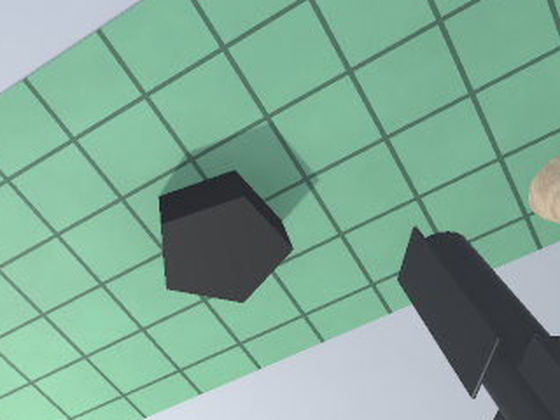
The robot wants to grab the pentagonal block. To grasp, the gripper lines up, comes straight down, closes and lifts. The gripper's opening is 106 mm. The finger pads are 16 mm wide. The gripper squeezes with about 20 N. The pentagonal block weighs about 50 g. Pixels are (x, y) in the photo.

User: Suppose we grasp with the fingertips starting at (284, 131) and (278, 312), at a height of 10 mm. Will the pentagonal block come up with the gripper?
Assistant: No
